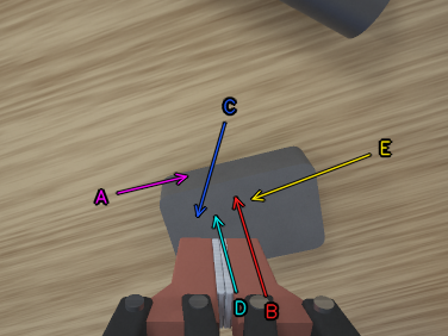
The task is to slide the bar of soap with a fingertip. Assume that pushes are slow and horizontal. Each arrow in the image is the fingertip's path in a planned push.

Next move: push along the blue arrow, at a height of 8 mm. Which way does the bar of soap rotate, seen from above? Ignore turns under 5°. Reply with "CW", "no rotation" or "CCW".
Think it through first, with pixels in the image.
The push goes from (224, 123) to (197, 215).
In the image, it goes mostly down.
The center of mass is at (240, 211).
The push's line passes left of the center of mass.
Pushing down, left of the center of mass, turns it counterclockwise.
Answer: CCW
